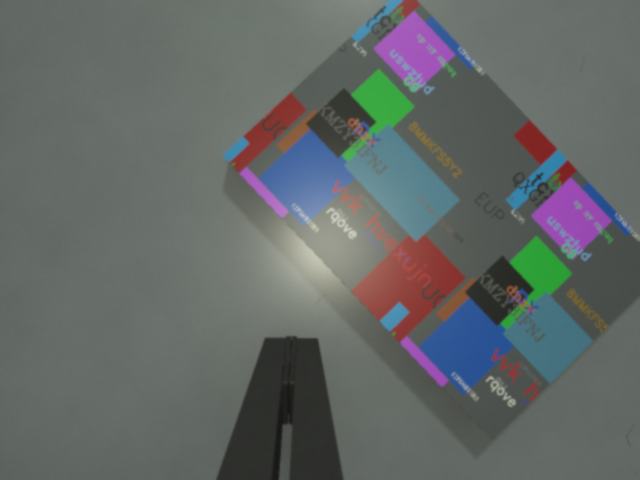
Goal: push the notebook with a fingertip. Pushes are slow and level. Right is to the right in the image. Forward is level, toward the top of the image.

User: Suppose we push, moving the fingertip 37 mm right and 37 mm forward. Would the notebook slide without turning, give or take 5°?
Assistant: Yes.

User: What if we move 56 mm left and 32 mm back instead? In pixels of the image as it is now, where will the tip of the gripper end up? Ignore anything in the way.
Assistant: (129, 449)
